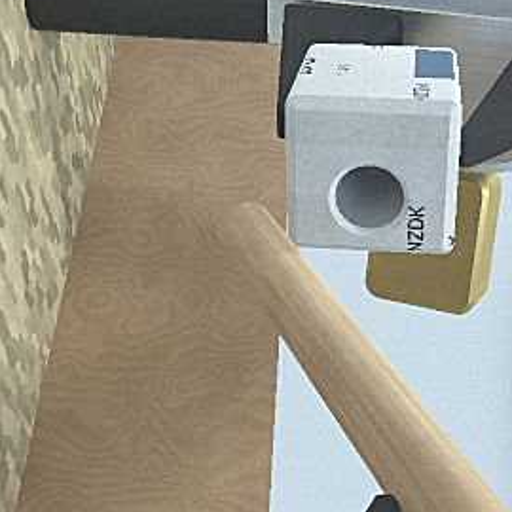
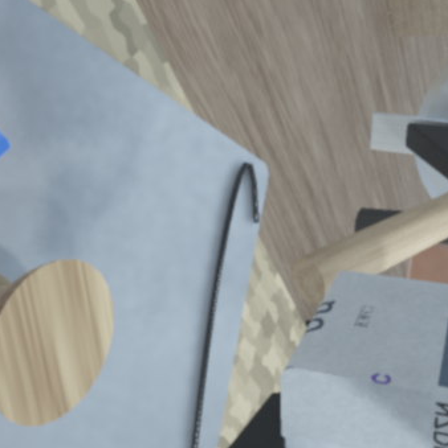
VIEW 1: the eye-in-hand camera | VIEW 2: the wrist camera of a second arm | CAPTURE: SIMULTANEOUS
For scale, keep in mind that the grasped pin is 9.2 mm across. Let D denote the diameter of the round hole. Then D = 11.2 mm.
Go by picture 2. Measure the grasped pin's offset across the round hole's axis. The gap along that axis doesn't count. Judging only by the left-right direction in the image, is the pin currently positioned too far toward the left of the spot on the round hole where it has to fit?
Yes
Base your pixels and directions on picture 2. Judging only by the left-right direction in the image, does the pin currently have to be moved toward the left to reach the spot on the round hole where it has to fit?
No
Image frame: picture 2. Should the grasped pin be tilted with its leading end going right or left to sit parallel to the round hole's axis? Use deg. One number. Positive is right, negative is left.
27.4
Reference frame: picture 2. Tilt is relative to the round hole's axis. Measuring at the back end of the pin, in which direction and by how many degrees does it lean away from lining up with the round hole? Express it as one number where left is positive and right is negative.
-27.4°
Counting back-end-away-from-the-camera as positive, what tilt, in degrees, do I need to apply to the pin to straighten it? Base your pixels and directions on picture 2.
12.3 degrees
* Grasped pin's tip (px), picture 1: (244, 227)
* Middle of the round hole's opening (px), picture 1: (369, 200)
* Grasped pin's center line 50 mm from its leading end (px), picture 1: (388, 424)
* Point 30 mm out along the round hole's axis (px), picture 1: (355, 302)
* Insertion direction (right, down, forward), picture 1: [0.07, -0.39, 0.92]
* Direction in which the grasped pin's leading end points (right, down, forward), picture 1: [-0.43, -0.38, 0.82]
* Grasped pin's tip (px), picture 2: (307, 281)
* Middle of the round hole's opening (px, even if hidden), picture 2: (413, 327)
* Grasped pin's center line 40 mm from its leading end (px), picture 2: (437, 218)
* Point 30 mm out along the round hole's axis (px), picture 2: (432, 255)
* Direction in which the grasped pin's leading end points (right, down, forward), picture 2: [-0.72, 0.23, -0.65]
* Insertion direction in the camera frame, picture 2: [-0.28, 0.28, -0.92]
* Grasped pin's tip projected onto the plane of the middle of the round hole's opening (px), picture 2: (303, 287)
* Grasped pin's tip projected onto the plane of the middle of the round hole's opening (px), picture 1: (246, 220)
